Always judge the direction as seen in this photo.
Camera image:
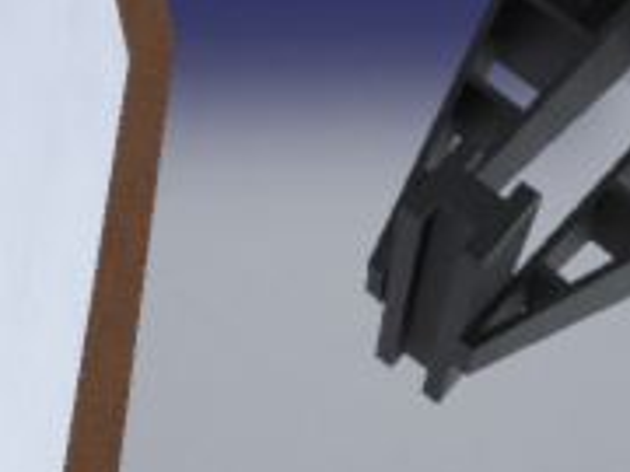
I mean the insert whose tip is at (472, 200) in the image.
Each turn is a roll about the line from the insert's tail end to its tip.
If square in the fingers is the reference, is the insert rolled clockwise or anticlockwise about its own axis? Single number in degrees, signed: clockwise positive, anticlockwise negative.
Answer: -4
